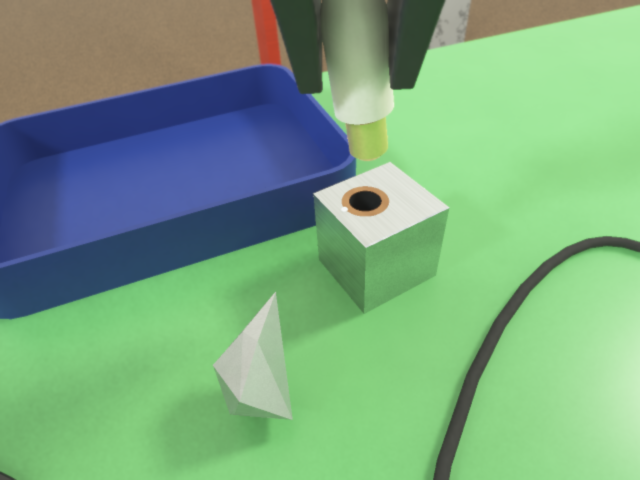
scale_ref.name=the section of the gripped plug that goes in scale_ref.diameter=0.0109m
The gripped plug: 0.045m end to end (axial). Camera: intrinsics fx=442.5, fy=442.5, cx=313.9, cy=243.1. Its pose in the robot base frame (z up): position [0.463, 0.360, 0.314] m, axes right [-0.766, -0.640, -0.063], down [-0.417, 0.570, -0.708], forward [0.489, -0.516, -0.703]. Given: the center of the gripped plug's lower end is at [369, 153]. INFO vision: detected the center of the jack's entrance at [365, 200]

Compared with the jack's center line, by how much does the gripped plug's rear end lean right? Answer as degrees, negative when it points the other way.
-7
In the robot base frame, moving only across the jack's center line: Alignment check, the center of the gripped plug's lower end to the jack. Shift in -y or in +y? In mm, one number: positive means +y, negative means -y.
-6.3
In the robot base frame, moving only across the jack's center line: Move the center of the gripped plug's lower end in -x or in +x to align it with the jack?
+x
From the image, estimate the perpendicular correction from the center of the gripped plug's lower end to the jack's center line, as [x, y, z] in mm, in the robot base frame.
[5.3, -6.3, 0.0]
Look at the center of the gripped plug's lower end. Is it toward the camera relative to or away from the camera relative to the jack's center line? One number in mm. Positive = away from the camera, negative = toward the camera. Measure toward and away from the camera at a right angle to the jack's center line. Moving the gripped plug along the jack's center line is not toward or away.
-8.2
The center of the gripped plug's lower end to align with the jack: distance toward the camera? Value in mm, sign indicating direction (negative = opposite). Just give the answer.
-8.2
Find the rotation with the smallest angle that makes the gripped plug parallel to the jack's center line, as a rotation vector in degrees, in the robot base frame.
[4, -6, 0]
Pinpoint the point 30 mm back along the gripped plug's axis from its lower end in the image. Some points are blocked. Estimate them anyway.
[356, 47]
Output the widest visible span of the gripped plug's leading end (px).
27 px
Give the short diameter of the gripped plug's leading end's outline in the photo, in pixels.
15 px
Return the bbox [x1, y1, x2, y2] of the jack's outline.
[348, 190, 381, 211]
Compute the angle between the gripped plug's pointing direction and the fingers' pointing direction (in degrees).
28°
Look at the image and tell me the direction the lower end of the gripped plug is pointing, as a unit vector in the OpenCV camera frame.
[0.19, 0.70, 0.69]
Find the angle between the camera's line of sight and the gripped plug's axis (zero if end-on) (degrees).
56°
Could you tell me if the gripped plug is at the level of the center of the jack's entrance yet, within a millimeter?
no
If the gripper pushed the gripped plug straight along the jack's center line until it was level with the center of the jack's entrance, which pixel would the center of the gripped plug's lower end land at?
[367, 217]
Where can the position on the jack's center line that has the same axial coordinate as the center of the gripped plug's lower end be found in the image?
[366, 137]
